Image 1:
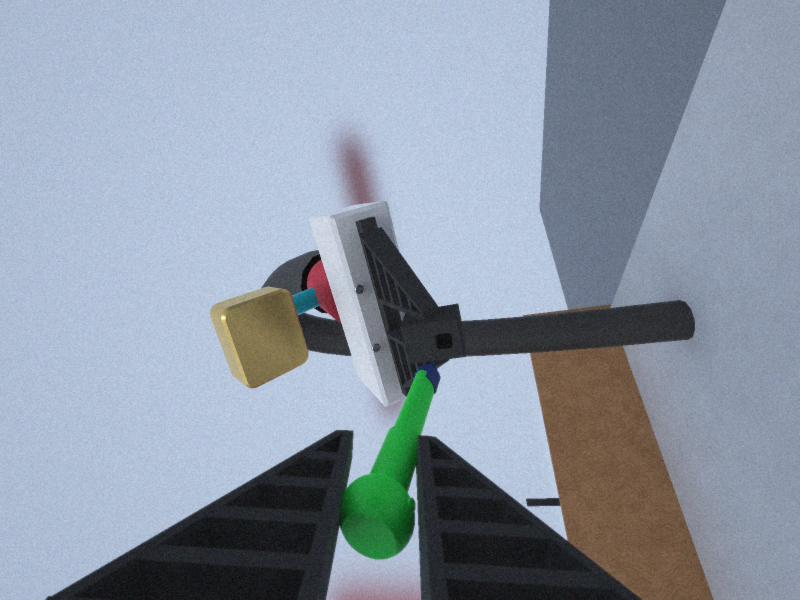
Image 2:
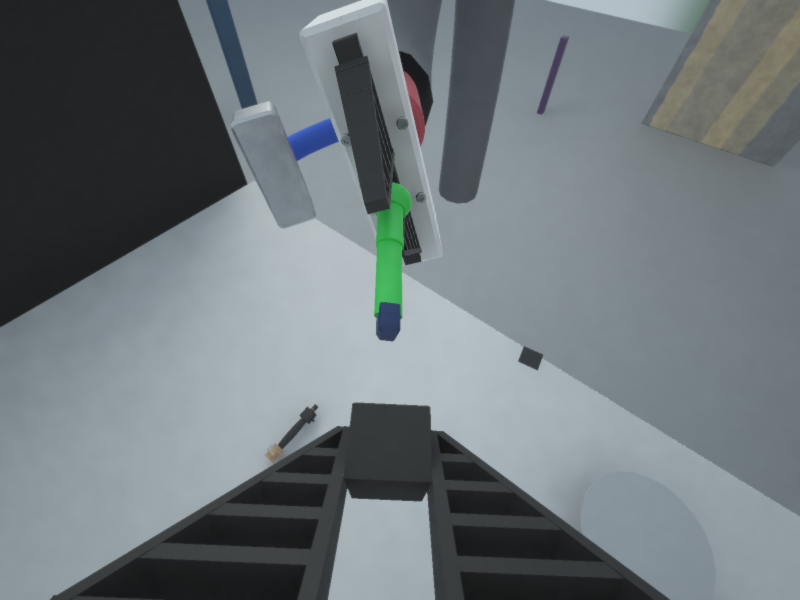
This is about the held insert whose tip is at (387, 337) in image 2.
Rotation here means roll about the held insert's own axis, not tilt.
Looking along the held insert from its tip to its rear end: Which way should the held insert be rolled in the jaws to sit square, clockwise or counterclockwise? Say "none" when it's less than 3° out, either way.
Counterclockwise

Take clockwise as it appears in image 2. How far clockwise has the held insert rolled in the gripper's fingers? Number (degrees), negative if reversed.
30.5

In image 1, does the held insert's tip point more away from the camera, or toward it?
Away

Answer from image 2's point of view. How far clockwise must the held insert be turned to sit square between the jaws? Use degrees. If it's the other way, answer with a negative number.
-30.5

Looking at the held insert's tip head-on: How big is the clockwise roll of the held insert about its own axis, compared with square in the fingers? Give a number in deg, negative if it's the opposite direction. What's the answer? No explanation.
30.5
